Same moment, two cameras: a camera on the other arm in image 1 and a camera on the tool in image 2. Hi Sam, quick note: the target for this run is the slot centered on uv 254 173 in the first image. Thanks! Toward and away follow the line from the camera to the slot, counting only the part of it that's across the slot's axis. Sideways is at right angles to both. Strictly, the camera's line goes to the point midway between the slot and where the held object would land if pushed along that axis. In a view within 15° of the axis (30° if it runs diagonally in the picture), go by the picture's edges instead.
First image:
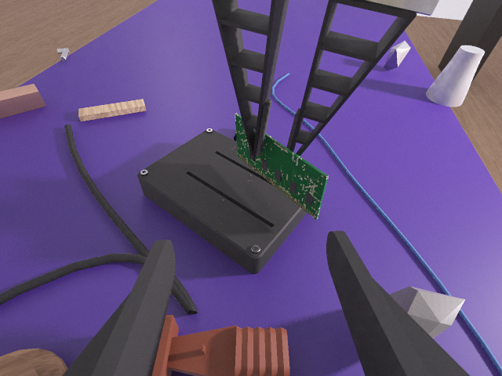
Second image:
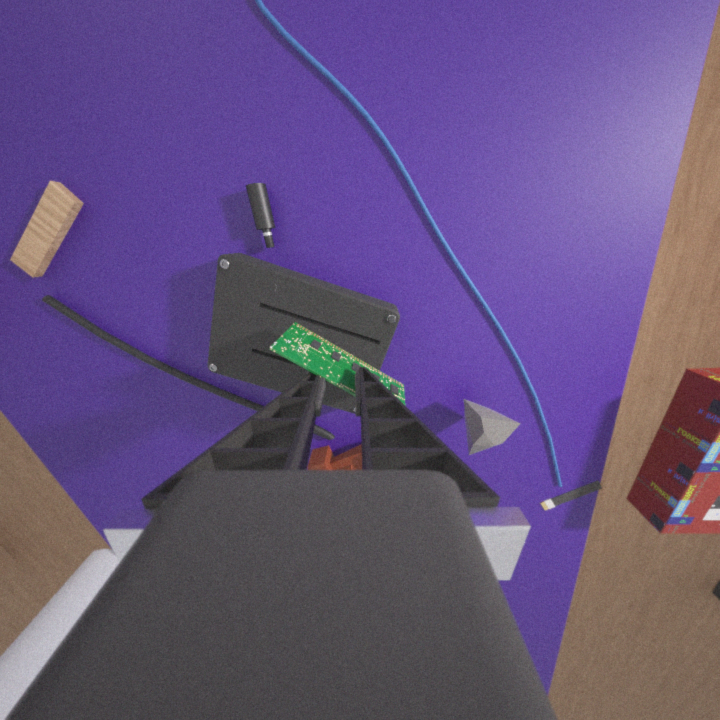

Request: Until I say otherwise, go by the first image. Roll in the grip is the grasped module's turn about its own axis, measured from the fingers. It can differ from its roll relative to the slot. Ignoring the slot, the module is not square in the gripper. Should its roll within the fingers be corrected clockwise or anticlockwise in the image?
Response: Anticlockwise

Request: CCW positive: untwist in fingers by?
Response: +29°

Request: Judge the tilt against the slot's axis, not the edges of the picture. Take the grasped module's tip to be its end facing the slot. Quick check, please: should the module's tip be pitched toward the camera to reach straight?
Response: Yes

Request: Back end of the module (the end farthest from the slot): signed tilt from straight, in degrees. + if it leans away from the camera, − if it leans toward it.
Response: -2°

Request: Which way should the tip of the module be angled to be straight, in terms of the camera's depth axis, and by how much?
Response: Toward the camera, 2°

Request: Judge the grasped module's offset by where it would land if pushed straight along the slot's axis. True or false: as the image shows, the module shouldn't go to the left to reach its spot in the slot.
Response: False

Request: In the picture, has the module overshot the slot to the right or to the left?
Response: It has overshot to the right.

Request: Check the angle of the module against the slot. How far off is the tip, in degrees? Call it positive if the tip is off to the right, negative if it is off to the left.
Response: +4°

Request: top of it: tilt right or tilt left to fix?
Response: right

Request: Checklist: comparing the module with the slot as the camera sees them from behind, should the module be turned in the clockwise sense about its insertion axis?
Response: No

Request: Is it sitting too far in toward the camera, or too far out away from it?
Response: Too far in toward the camera

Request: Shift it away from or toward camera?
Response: Away

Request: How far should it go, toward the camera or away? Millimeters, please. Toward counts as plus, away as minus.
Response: -21.9 mm
